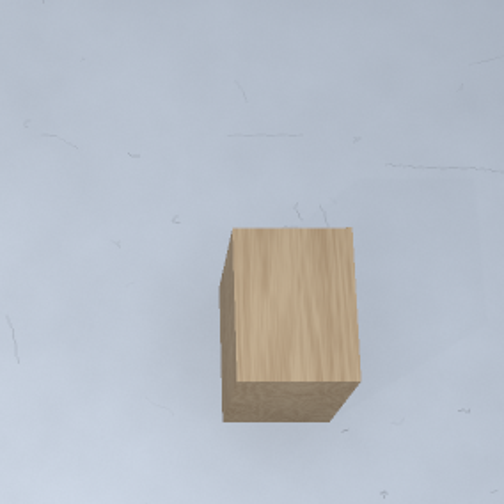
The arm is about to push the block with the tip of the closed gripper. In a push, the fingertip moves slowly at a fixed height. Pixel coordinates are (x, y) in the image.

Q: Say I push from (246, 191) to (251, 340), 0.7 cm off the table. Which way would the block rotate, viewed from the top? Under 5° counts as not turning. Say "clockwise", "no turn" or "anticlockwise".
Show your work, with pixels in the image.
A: In the image, it goes mostly down.
The center of mass is at (283, 330). Projected to the push's height, it's at (275, 348).
The push's line passes left of the center of mass.
Pushing down, left of the center of mass, turns it counterclockwise.
Answer: anticlockwise
